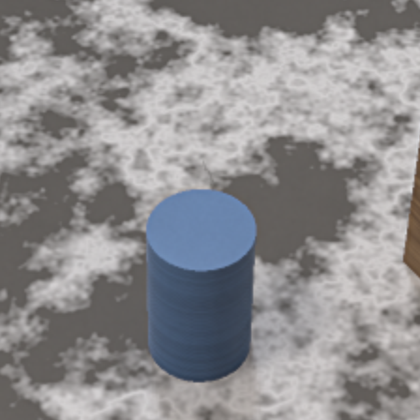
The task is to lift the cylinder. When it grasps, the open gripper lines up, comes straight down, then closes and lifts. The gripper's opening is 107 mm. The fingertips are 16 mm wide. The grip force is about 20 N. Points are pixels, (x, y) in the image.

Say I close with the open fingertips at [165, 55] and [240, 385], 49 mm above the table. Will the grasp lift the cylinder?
No.
